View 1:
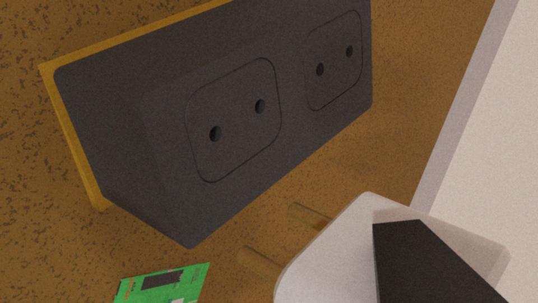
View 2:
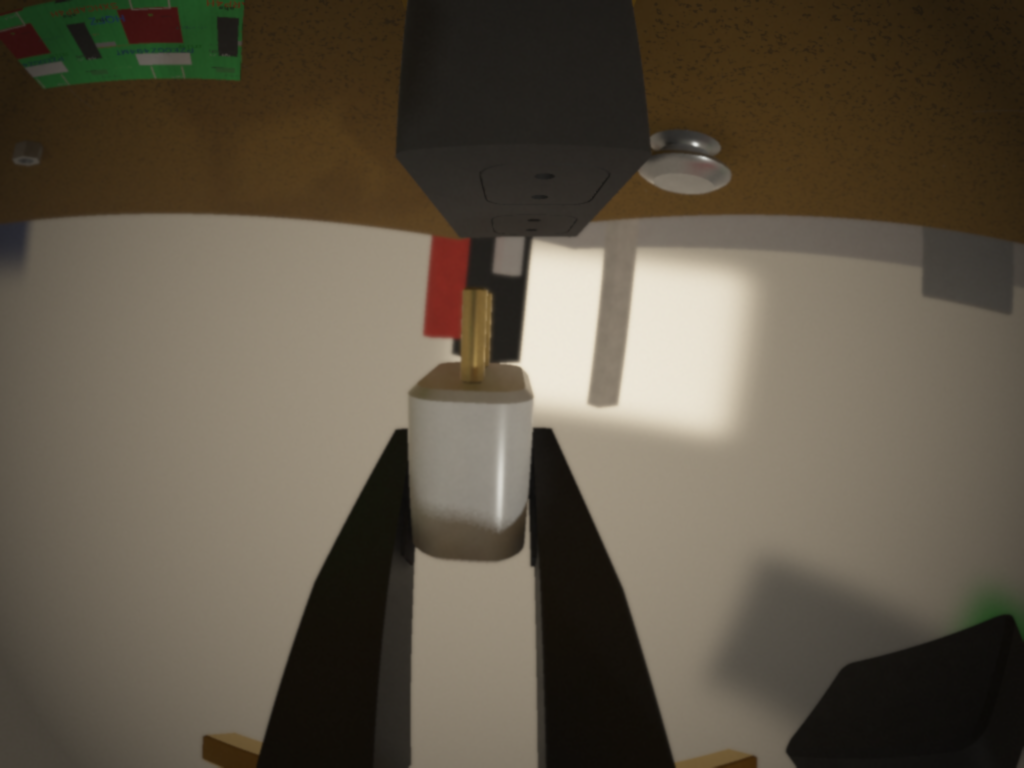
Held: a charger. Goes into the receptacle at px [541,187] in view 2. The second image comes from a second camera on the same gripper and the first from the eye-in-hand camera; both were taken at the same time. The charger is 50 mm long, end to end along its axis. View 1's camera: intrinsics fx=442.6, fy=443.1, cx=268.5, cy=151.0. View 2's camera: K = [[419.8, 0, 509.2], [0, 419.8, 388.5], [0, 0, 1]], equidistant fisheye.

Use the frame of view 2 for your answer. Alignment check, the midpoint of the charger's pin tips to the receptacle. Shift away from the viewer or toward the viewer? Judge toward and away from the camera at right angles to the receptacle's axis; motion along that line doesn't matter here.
Away
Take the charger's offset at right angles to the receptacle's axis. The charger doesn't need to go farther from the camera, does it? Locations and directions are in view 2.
Yes, it does.
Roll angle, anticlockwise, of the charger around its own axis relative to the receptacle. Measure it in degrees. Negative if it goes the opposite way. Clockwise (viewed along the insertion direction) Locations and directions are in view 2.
0
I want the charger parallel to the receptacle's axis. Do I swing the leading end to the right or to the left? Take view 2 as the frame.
Left
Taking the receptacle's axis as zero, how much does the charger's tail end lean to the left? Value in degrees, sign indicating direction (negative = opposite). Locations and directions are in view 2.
3
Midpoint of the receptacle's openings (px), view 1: x=238, y=119
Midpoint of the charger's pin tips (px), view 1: x=267, y=229
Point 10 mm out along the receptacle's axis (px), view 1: x=263, y=127
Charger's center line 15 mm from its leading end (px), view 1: x=317, y=256
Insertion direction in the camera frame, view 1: [-0.74, -0.25, 0.62]
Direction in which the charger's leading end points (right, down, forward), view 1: [-0.75, -0.30, 0.59]
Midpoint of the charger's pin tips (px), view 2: x=479, y=289
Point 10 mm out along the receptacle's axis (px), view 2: x=542, y=225
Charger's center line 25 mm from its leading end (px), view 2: x=475, y=411
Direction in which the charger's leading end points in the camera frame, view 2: [0.04, -0.98, -0.20]
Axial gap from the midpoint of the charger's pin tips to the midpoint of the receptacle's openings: 27 mm
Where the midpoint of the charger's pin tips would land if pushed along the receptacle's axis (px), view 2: x=478, y=161
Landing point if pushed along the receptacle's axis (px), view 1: x=197, y=194
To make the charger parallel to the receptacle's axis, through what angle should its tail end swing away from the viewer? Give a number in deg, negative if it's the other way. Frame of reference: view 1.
-2
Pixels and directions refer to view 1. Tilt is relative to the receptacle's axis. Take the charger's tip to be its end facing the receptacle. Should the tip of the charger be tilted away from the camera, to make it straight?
Yes
